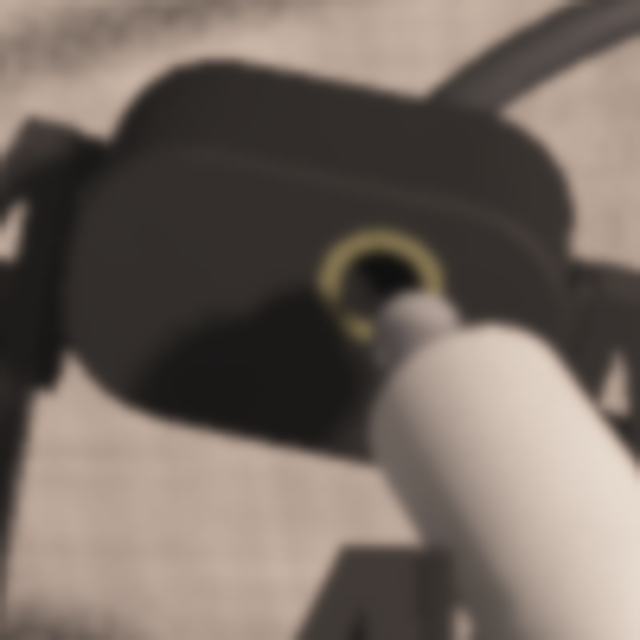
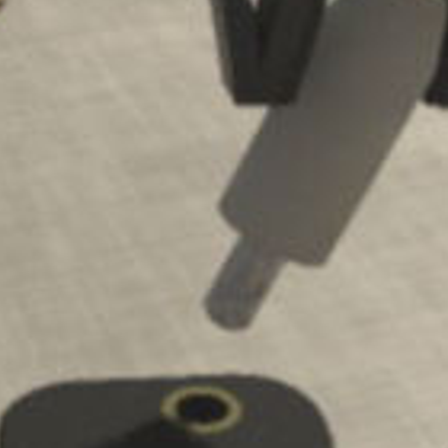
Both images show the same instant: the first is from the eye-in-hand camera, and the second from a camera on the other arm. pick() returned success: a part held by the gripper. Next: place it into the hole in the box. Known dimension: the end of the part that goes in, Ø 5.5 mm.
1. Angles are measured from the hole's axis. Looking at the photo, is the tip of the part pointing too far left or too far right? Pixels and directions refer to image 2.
It's pointing too far left.

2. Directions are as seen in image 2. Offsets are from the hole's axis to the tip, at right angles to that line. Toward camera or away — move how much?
3.0 mm toward the camera.

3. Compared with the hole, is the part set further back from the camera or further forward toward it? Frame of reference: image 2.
Further back

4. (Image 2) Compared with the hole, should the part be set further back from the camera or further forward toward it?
Further forward

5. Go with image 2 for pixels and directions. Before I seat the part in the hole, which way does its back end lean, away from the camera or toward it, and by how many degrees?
Away from the camera, by 5 degrees.

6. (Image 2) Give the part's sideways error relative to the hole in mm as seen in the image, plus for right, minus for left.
+1.5 mm
